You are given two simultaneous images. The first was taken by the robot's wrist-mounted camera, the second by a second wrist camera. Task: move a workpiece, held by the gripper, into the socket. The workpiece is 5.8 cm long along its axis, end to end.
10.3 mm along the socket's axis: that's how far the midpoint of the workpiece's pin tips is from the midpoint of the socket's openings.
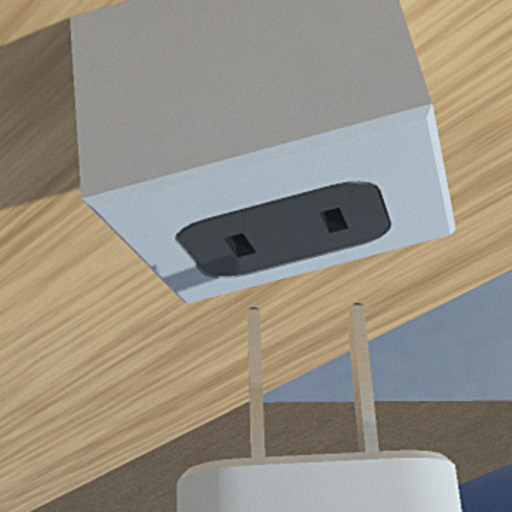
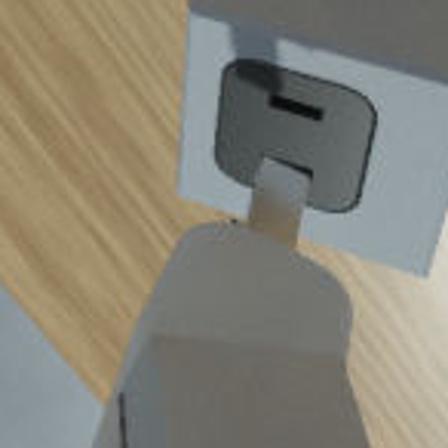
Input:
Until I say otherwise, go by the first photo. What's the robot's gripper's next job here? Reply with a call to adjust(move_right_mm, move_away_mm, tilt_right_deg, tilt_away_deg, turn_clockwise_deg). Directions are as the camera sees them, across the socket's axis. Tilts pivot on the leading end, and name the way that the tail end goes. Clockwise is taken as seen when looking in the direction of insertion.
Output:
adjust(-0.2, -0.9, 7, 1, -14)
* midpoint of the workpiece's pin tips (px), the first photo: (304, 312)
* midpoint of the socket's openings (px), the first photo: (287, 233)
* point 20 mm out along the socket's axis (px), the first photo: (318, 391)
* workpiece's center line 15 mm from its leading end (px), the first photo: (312, 442)
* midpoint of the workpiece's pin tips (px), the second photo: (267, 199)
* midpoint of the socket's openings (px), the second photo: (291, 138)
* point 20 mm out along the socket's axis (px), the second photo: (257, 268)
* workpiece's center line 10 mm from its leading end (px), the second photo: (252, 262)
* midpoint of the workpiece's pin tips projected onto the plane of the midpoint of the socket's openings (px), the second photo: (284, 136)
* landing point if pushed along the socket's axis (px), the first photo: (289, 235)
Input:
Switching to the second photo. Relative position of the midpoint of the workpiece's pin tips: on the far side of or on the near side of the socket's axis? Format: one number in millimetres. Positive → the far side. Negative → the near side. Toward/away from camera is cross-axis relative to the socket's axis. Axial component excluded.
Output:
0.1
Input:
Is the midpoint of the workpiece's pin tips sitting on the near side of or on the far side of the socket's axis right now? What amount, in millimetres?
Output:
far side, 0.1 mm
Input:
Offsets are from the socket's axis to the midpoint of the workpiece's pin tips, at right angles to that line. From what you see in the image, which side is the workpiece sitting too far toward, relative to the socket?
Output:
The left
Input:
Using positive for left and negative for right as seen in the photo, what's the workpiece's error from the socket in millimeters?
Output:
+0.9 mm
